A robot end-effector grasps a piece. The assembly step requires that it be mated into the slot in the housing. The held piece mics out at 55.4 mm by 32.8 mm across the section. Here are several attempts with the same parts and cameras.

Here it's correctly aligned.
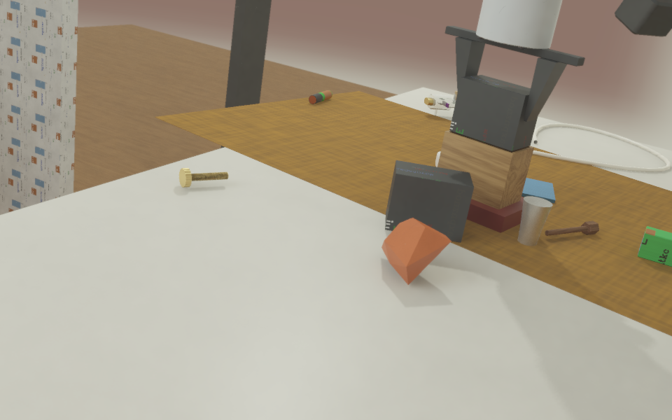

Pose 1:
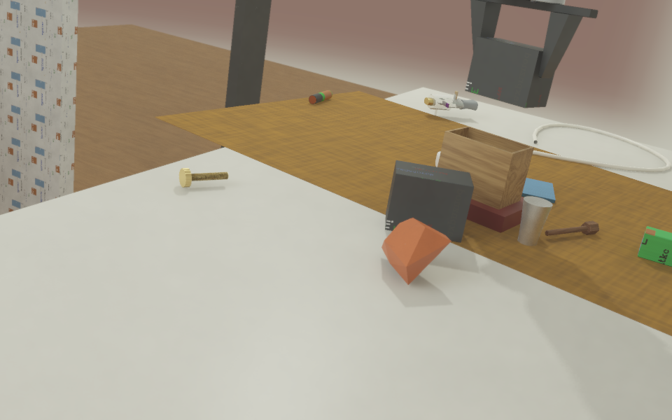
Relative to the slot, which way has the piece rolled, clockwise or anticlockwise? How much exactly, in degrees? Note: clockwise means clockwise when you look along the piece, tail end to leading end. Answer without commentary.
clockwise, 5 degrees

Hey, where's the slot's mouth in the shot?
(489, 139)

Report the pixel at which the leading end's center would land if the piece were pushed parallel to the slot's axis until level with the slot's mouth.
(496, 136)

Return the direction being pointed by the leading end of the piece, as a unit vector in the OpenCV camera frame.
[-0.16, 0.93, 0.32]

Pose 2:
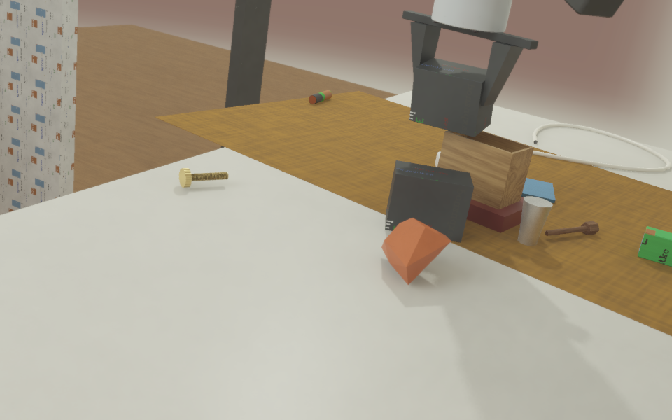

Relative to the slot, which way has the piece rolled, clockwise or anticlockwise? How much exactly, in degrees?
anticlockwise, 8 degrees

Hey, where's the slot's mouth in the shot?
(489, 139)

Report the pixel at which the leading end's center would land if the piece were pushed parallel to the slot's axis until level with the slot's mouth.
(448, 131)

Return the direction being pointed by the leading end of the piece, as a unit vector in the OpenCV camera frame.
[-0.05, 0.88, 0.48]

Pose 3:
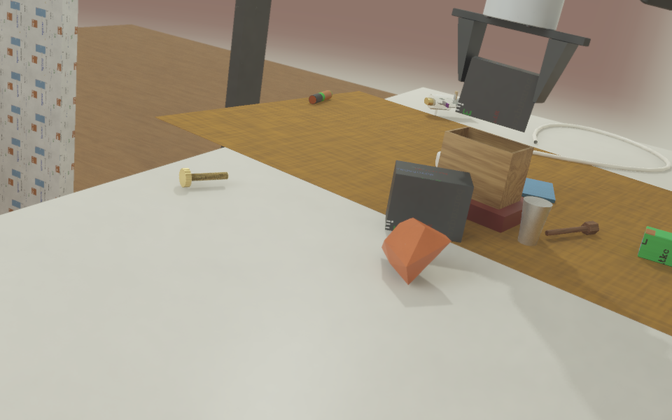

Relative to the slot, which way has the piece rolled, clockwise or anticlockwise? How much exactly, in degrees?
anticlockwise, 23 degrees

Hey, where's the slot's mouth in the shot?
(489, 139)

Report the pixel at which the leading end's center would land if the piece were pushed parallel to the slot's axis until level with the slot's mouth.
(486, 136)

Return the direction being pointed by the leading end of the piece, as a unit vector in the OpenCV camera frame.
[-0.25, 0.92, 0.30]

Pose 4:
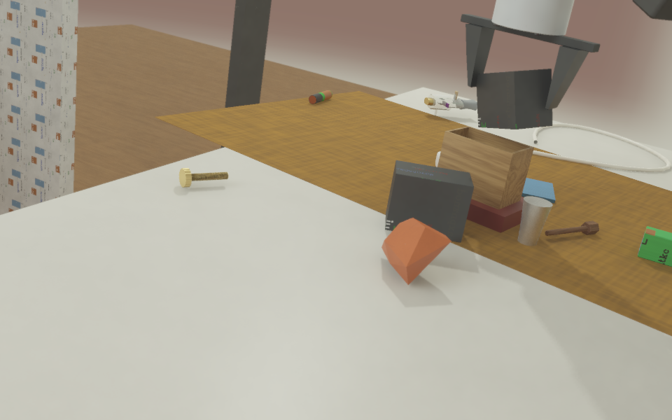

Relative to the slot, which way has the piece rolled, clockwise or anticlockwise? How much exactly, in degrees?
clockwise, 32 degrees

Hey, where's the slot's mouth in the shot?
(489, 139)

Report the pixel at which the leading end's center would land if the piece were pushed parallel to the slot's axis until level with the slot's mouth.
(510, 140)

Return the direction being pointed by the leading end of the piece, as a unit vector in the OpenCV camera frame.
[0.07, 0.98, 0.17]

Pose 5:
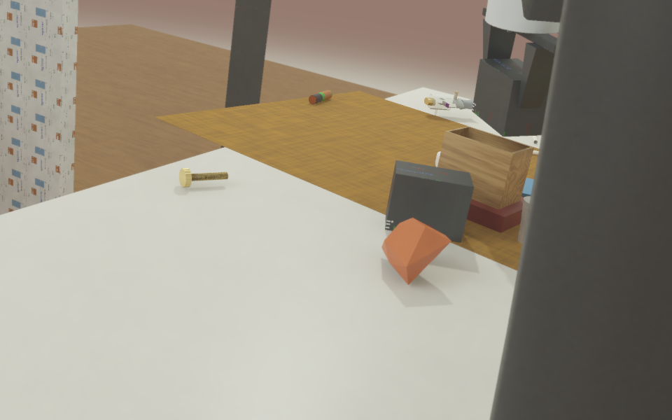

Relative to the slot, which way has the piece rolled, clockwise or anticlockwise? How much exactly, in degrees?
clockwise, 35 degrees

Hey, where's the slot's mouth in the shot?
(489, 139)

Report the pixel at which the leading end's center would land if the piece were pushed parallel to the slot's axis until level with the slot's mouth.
(501, 142)

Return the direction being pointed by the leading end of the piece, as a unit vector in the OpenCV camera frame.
[-0.07, 0.89, 0.46]

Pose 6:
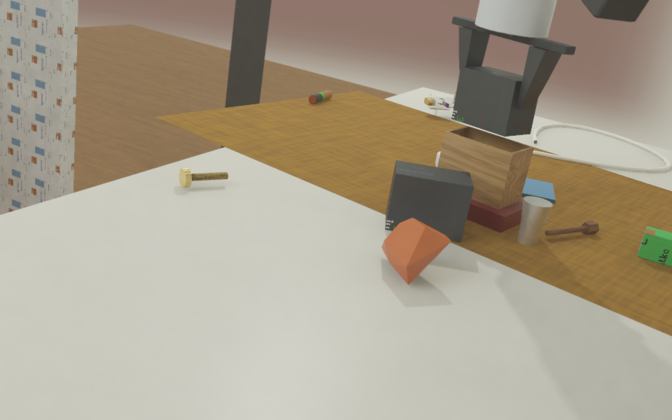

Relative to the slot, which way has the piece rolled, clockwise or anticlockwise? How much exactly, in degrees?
clockwise, 11 degrees

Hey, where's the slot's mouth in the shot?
(489, 139)

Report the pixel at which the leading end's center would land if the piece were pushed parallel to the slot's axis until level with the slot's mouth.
(488, 134)

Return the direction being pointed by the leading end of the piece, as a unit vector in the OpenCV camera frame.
[-0.12, 0.93, 0.34]

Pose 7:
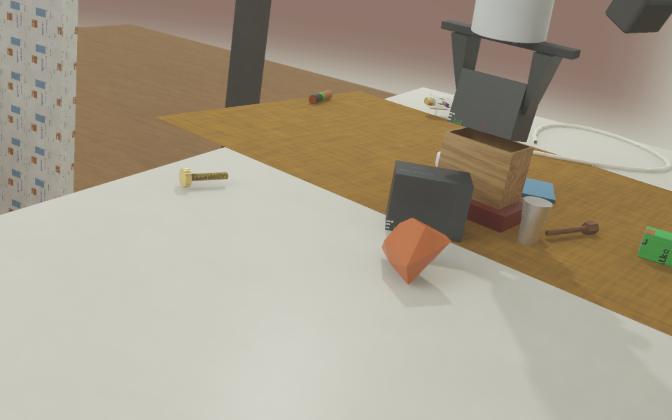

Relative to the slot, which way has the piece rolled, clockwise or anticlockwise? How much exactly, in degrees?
0 degrees

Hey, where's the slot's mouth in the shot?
(489, 139)

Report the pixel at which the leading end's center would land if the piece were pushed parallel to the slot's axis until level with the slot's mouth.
(485, 138)

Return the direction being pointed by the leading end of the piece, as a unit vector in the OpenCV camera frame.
[-0.25, 0.94, 0.21]
